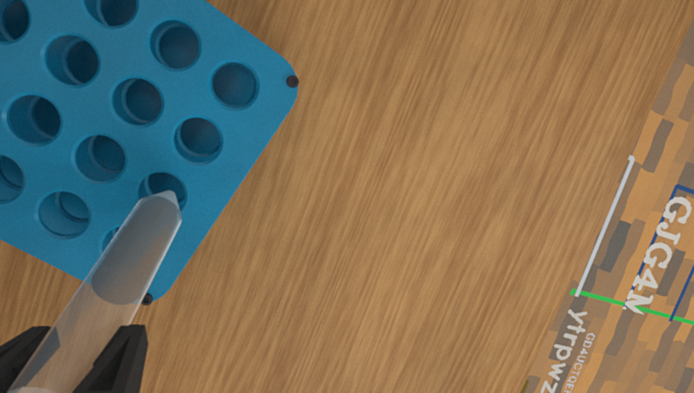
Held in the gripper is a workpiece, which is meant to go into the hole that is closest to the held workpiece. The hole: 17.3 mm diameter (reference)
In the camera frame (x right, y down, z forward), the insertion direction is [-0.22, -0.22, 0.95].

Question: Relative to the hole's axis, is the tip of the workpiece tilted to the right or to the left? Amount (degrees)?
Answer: Right, 11°

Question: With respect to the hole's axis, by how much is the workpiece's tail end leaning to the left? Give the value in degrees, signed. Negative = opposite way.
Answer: +11

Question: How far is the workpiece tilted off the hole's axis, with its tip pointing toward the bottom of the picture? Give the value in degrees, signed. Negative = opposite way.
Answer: -17

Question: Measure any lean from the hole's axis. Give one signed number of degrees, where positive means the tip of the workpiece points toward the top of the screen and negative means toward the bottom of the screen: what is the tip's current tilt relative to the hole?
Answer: 17

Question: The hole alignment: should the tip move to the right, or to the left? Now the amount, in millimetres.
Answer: Left, 3.4 mm

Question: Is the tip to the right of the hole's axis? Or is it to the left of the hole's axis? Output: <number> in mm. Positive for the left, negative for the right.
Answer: -3.4

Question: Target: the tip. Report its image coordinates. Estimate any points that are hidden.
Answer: (170, 195)

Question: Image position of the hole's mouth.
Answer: (161, 194)

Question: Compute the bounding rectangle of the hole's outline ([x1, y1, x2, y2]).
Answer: [137, 172, 184, 216]

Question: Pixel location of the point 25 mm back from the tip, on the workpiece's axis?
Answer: (148, 231)

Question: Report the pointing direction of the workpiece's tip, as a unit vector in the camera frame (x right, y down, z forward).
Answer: [-0.01, -0.50, 0.87]

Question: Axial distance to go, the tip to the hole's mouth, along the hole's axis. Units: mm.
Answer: Hard to tell from nearly end-on: about 0 to 11 mm. A side view would settle it.

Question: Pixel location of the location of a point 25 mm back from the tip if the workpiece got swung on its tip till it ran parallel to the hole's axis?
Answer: (161, 211)

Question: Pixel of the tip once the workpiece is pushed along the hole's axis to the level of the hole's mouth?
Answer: (170, 194)
